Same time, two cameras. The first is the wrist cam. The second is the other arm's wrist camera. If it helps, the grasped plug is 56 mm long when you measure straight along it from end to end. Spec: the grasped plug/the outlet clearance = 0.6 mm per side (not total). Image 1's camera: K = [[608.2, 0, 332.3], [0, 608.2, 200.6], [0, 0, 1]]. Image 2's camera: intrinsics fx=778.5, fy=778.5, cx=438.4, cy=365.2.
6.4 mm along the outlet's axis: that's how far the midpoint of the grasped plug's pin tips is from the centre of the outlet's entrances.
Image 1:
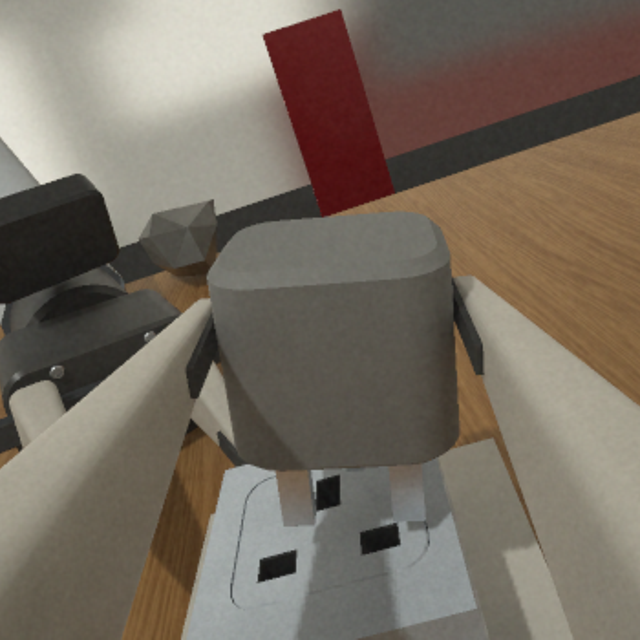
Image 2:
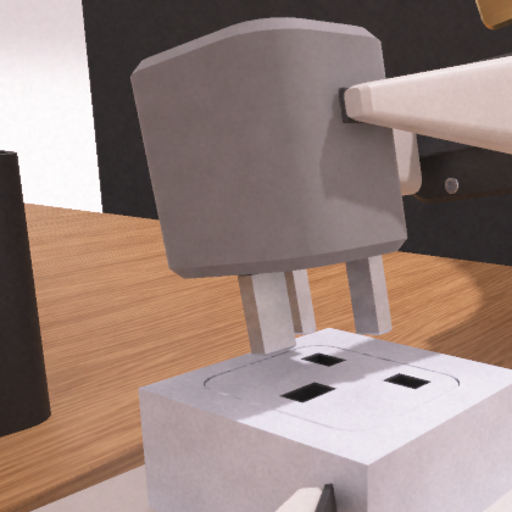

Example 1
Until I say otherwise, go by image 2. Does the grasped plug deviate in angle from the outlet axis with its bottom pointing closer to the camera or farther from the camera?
Closer

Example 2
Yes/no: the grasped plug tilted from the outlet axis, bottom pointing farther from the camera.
No

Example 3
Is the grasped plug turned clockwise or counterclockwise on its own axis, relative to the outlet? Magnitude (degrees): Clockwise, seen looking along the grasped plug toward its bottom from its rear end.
4° clockwise

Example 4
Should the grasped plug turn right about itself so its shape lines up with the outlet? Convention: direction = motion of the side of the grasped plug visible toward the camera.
Yes

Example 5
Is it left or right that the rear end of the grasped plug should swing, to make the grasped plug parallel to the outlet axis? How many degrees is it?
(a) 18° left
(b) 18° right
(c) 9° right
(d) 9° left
c

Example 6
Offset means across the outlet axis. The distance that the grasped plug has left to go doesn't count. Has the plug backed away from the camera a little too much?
Yes
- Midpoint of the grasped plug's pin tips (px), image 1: (355, 484)
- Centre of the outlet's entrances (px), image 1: (328, 517)
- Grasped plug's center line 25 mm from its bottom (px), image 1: (344, 382)
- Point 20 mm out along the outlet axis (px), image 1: (299, 442)
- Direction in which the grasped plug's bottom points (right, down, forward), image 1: [0.10, 0.96, 0.26]
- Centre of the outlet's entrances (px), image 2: (334, 381)
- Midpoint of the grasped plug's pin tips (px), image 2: (303, 343)
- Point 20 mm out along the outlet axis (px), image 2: (333, 283)
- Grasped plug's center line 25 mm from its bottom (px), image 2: (281, 218)
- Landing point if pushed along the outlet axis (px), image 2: (303, 373)
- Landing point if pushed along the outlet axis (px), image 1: (363, 507)

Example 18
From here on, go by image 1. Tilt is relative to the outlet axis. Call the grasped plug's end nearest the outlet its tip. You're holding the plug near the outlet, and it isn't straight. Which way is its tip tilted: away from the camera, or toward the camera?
away
